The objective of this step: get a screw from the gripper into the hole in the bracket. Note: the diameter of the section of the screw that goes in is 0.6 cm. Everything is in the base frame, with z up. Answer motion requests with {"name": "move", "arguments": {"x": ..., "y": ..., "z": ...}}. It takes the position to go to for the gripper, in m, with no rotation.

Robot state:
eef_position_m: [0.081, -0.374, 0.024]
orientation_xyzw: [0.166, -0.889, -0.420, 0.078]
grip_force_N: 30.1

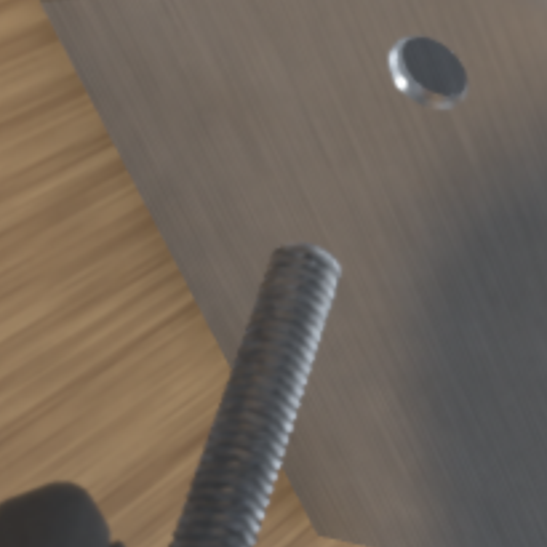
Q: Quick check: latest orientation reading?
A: [0.166, -0.889, -0.420, 0.078]

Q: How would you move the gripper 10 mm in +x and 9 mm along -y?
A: {"name": "move", "arguments": {"x": 0.091, "y": -0.383, "z": 0.024}}
